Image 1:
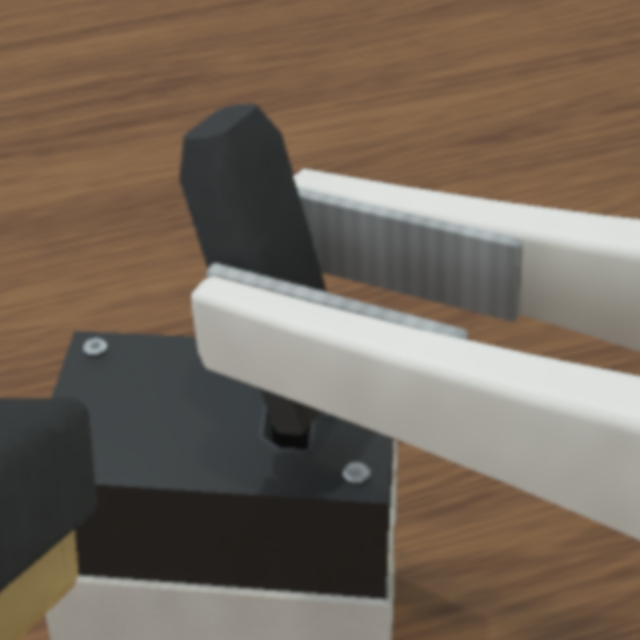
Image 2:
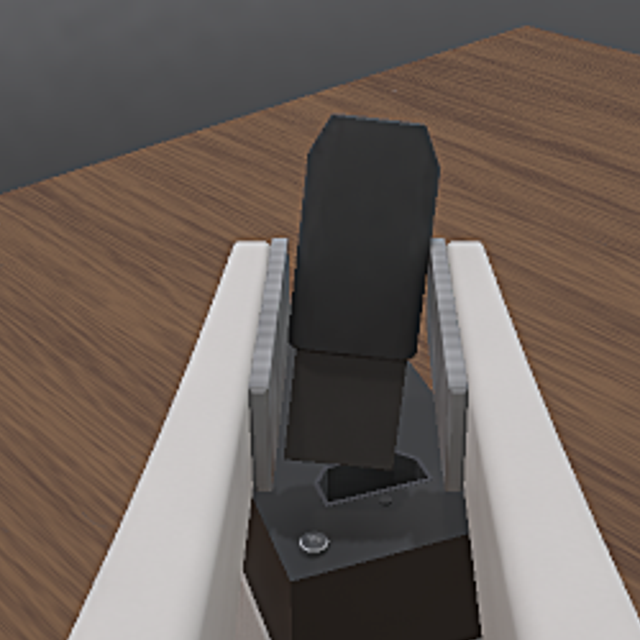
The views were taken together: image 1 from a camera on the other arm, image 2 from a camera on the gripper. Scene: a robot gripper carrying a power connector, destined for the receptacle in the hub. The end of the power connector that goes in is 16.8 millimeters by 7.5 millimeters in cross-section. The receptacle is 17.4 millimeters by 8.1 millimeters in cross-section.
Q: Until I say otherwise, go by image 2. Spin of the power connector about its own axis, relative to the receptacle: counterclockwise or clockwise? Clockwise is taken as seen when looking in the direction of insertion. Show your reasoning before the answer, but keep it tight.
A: Across its tip, its midline runs from (284,451) to (391,462)
Matched to the receptacle, that would run from (287,458) to (387,455)
So it's rolled about 21° clockwise
Answer: Clockwise
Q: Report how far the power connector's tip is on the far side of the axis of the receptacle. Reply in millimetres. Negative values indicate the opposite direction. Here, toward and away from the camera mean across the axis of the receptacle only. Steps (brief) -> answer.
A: Image 2: tip at (338,457), receptacle at (369,475)
Image 1: tip at (306,406), receptacle at (289,413)
Let g be the gap along the axis, d the offset away from image 2's camera, and s the offset to the right in image 2
s ≈ -5.1 mm
In image 2 it looks 2.6 mm out along the axis: 0.77 g + 0.64 d + 0.01 s = 2.6
In image 1 it looks 3.0 mm across the axis (right is positive): -0.88 d + 0.48 s = 3.0
Solving: g = 8.6 mm, d = -6.2 mm
Answer: -6.2
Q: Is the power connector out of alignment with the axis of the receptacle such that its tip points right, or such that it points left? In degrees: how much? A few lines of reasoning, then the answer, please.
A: Tip at (338,457)
50 mm back along its center line: (376,137)
If it were straight, that would be at (339,161)
The difference has a component of 36.6 px right
At about 7.08 px/mm, that's 36.6 / 7.08 = 5.2 mm
Its top leans asin(5.2 / 50) = 6° that way, so its tip points left
Answer: 6° left
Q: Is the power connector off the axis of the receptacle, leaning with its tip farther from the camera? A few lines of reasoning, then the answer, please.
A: If it were straight, the power connector would be seen about 51° from end-on
It's seen about 70° from end-on
Its top leans 70 - 51 = 19° farther from the camera, so its tip points closer to the camera
Answer: No
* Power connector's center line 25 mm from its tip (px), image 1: (267,276)
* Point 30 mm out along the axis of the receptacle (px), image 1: (283,280)
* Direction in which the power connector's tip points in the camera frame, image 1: [0.28, 0.91, 0.31]
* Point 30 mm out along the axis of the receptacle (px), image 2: (373,319)
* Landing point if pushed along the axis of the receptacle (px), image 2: (337,499)
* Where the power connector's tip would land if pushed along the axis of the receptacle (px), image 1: (307,443)
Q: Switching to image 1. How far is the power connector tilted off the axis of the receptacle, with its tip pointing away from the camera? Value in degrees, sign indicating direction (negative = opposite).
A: -14
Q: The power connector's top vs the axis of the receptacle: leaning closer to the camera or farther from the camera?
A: Farther
